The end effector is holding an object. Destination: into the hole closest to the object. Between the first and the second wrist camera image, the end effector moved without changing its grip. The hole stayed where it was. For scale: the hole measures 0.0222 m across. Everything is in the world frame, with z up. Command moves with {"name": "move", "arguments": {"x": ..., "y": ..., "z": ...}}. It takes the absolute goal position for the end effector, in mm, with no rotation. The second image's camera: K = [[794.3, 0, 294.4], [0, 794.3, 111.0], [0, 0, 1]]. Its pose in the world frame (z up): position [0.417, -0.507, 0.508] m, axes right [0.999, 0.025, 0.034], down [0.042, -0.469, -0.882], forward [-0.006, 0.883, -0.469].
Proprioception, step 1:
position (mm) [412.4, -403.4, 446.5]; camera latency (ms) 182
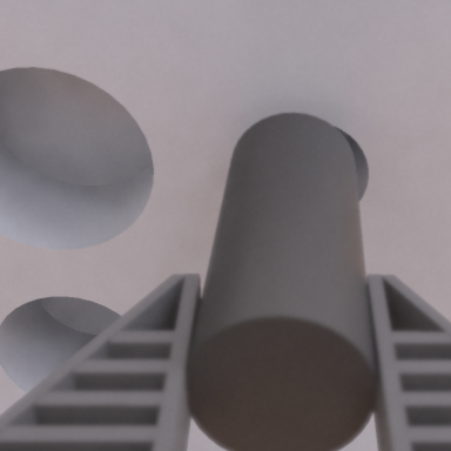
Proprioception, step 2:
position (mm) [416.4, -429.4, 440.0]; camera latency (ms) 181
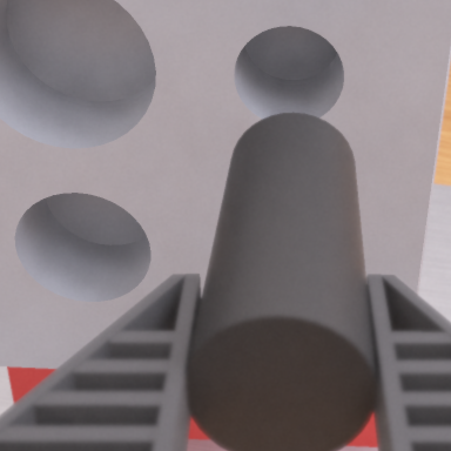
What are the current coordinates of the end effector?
[416.4, -429.4, 440.0]

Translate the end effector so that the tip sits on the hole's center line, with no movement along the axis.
{"name": "move", "arguments": {"x": 414.7, "y": -429.4, "z": 440.8}}

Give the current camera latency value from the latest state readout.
181 ms
